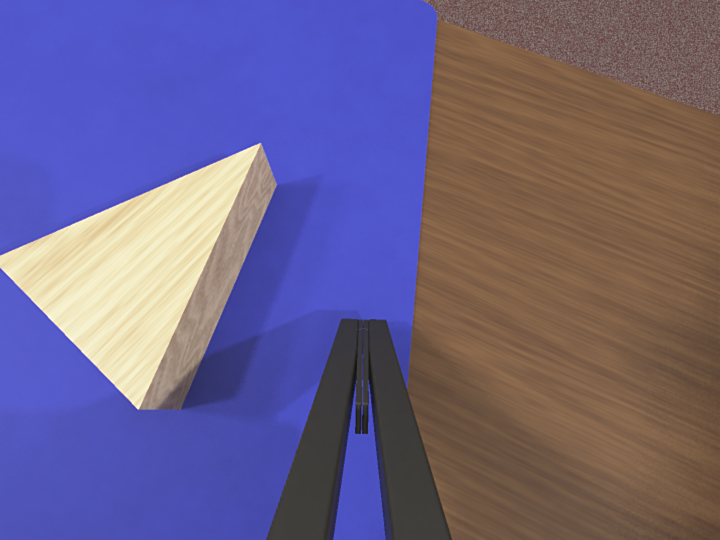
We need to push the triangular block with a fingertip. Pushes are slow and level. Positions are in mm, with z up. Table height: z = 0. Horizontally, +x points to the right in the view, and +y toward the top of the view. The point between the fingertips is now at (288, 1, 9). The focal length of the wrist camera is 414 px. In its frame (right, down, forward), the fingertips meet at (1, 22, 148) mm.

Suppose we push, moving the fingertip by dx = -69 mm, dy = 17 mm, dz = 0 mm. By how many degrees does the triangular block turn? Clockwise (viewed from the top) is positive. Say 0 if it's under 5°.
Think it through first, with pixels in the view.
The push goes from (363, 332) to (177, 286).
In the view, it goes mostly left.
The center of mass is at (155, 274). Projected to the push's height, it's at (163, 279).
The push's line passes through the center of mass.
Pushing left, through the center of mass, slides it with almost no turn.
Answer: 0

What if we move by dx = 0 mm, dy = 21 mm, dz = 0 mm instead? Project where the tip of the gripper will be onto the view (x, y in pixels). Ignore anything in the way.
(363, 275)

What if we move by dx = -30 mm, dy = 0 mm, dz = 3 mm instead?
(279, 331)

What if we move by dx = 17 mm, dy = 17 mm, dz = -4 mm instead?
(407, 290)

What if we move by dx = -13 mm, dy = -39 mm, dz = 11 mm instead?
(319, 455)
